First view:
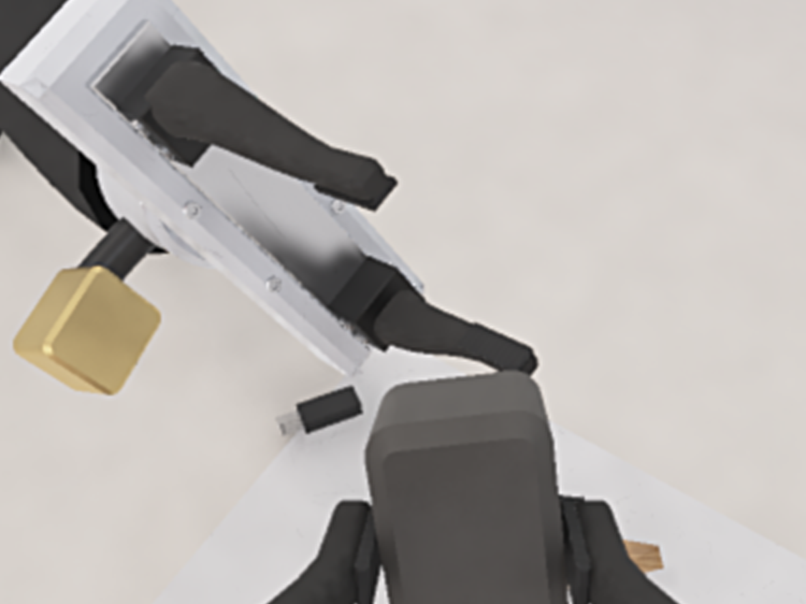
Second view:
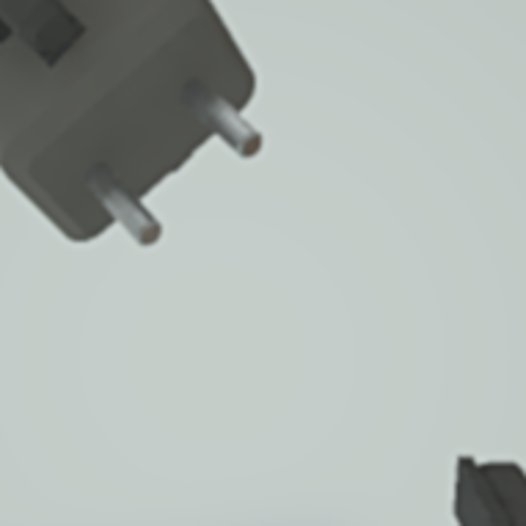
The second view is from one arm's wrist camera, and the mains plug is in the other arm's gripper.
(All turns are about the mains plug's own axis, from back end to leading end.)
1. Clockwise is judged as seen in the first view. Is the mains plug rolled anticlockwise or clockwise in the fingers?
anticlockwise
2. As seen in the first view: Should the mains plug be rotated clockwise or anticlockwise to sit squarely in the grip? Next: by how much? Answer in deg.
clockwise, 7 deg
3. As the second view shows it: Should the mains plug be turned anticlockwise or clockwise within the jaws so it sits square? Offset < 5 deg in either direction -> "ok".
anticlockwise
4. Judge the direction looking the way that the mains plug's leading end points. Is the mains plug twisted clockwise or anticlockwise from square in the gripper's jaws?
anticlockwise
